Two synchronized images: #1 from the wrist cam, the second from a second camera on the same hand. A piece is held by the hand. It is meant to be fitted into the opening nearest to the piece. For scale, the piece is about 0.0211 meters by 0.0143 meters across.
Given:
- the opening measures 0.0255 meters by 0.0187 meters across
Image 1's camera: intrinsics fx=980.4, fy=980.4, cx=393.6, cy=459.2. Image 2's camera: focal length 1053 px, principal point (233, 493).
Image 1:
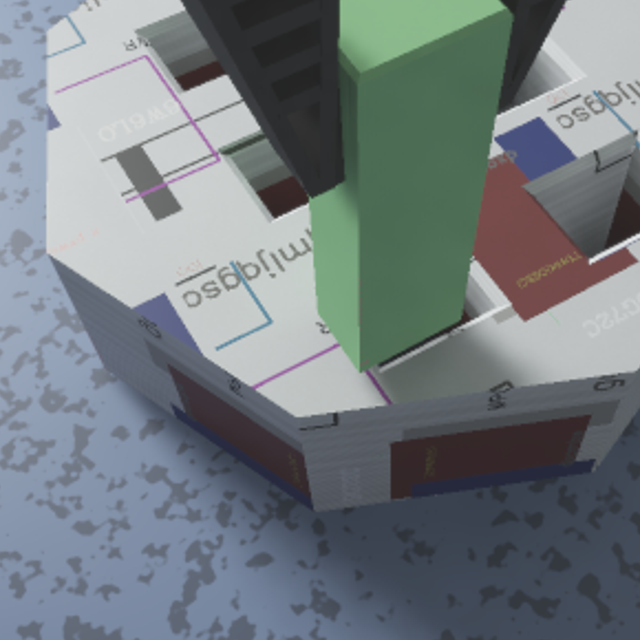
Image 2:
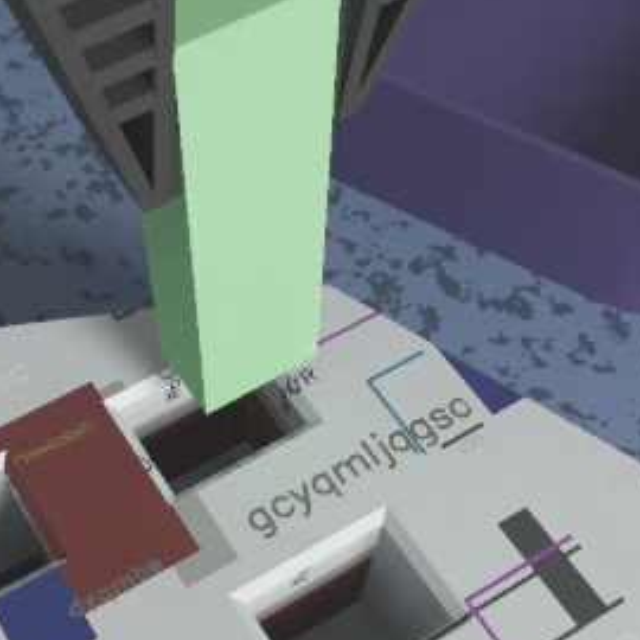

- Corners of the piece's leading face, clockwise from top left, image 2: (168, 357), (267, 305), (310, 357), (208, 411)
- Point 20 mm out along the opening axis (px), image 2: (210, 341)
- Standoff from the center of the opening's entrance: 4.1 mm
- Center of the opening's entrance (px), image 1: (412, 295)
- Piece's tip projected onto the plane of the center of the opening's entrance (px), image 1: (389, 331)

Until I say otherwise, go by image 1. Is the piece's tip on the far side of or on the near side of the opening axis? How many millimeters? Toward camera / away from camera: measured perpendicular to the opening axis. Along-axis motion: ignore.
Near side, 8.0 mm

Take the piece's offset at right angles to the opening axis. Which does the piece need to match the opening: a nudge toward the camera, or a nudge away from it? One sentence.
It needs a nudge away from the camera.
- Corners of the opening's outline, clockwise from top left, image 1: (327, 289), (443, 233), (497, 301), (379, 362)

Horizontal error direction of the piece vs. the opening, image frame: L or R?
L

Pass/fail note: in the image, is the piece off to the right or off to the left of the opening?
Off to the left
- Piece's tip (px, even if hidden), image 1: (389, 318)
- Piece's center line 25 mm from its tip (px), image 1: (393, 232)
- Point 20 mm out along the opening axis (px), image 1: (414, 224)

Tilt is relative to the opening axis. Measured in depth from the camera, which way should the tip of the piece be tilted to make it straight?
Toward the camera

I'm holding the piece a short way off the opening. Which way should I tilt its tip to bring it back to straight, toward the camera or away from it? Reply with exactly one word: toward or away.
toward
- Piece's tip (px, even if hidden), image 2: (238, 357)

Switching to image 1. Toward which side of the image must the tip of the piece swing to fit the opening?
Right

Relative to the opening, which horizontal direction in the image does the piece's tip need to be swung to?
Right
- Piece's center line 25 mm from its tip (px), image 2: (234, 252)
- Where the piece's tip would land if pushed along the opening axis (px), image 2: (238, 370)
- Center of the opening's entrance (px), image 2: (212, 411)
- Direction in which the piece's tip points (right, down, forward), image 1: [-0.03, 0.40, 0.91]

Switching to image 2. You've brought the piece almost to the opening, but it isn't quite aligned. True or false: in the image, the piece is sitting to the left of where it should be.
False

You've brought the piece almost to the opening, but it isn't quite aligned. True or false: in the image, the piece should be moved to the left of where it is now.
True
